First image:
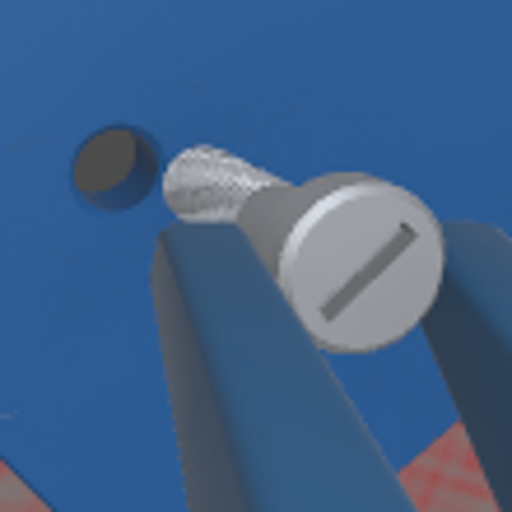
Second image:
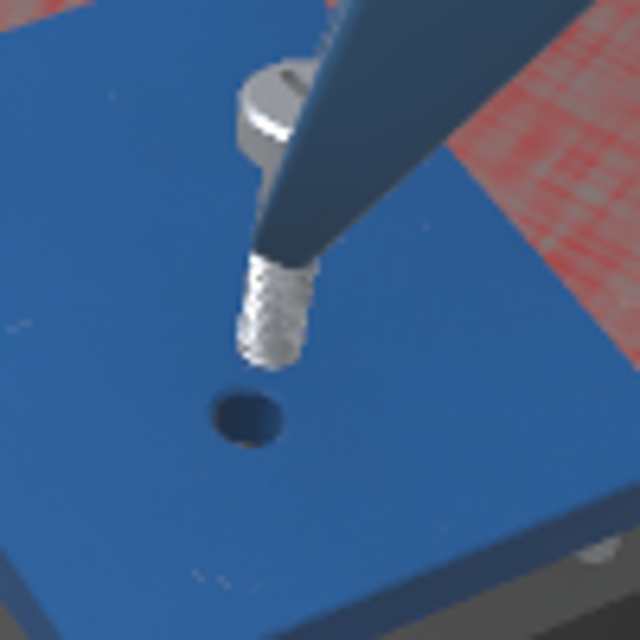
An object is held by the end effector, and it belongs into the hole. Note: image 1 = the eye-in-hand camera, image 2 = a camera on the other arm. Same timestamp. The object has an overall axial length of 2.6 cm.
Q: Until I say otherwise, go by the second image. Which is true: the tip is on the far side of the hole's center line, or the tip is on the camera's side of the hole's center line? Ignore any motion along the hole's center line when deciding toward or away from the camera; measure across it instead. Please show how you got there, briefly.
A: The second image: tip at (269, 348), hole at (250, 415)
The first image: tip at (198, 183), hole at (118, 172)
Let g be the gap along the axis, d the offset away from the second image's camera, and s the offset to the right in the second image
s ≈ 0.8 mm
In the second image it looks 6.0 mm out along the axis: 0.69 g + 0.73 d = 6.0
In the first image it looks -3.3 mm across the axis (down is positive): -0.74 d + 0.67 s = -3.3
Solving: g = 3.2 mm, d = 5.2 mm
Final answer: far side

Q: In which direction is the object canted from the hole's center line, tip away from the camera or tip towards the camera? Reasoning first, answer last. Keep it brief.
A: If it were straight, the object would be seen about 45° from end-on
It's seen about 52° from end-on
Its tail end leans 52 - 45 = 7° away from the camera, so its tip points towards the camera
Final answer: towards
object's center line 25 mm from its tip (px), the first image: (360, 268)
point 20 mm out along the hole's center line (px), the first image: (195, 239)
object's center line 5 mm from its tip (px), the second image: (276, 303)
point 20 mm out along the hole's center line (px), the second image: (274, 247)
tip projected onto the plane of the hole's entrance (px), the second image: (265, 374)
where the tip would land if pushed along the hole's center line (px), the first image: (186, 173)

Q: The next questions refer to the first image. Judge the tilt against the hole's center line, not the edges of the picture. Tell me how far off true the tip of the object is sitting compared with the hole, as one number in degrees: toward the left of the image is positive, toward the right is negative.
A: 7°

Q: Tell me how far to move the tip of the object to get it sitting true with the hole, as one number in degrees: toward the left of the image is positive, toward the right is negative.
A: -7°
